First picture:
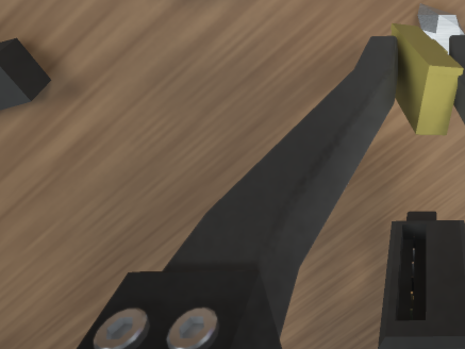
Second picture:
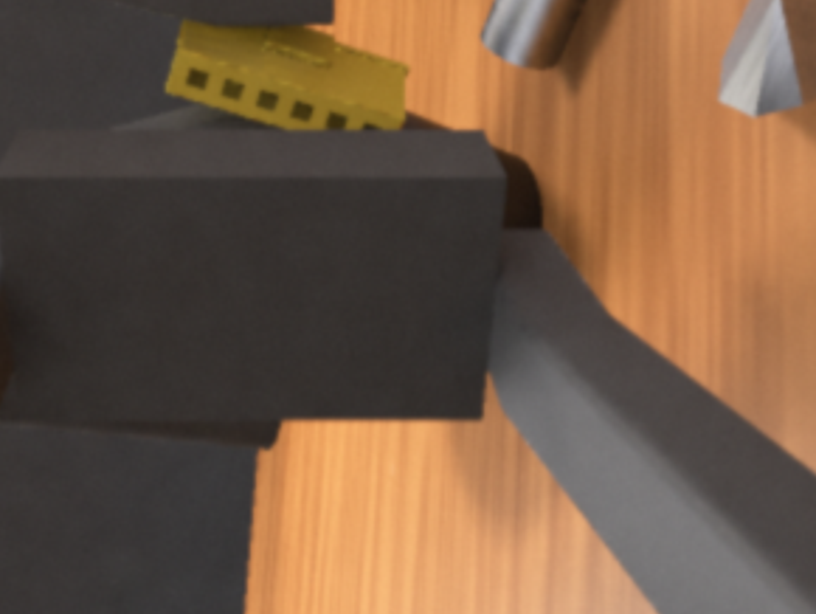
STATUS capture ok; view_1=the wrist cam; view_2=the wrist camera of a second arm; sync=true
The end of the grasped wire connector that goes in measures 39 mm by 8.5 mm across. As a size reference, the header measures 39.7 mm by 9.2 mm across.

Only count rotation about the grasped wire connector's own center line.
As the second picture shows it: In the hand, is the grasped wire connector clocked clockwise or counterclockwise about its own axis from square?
Clockwise
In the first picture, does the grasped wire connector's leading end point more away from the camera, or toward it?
Away
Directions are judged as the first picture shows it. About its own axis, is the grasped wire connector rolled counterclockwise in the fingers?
Yes
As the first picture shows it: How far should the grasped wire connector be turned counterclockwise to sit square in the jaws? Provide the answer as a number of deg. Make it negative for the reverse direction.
-18
